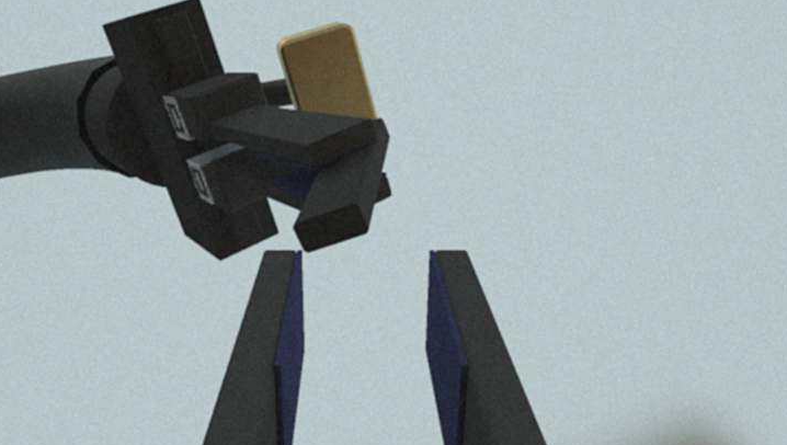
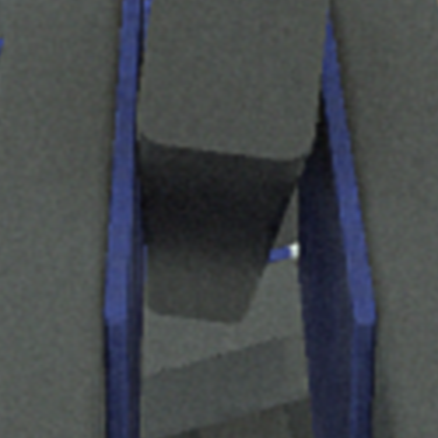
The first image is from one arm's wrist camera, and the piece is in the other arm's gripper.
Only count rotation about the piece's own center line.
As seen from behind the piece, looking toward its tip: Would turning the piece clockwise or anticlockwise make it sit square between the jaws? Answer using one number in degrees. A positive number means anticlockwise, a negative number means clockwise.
+7
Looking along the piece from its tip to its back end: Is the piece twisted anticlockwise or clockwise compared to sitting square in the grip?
anticlockwise
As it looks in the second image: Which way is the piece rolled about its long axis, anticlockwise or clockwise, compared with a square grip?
clockwise
